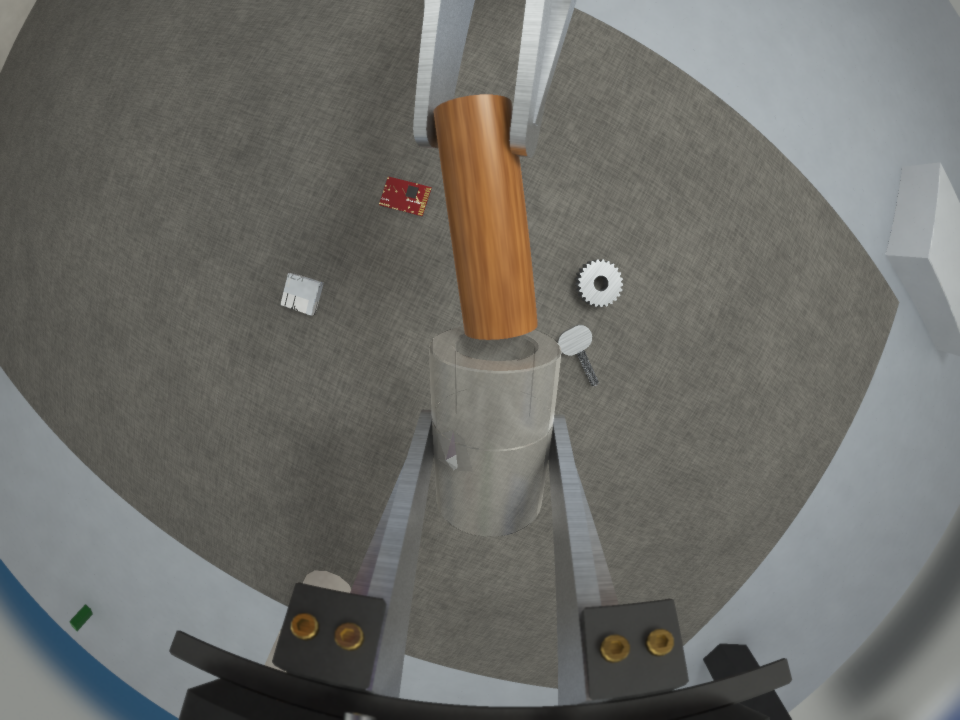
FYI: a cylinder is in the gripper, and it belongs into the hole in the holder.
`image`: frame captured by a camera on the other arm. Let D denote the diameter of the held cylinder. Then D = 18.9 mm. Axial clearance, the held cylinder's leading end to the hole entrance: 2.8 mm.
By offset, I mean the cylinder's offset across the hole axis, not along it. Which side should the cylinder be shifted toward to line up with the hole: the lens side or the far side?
the lens side
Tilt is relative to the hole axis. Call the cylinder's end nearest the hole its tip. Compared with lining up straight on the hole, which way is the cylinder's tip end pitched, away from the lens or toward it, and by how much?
Toward the lens, 2.3°
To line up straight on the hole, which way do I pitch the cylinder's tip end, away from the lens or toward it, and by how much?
Away from the lens, 2.3°
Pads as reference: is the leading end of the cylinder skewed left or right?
Right
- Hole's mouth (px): (495, 343)
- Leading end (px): (501, 327)
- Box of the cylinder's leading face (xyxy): [464, 317, 537, 339]
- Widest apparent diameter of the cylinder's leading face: 73 px
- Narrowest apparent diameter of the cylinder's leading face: 20 px
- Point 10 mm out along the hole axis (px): (496, 304)
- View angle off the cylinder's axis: 73.9°
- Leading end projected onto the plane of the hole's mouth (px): (500, 337)
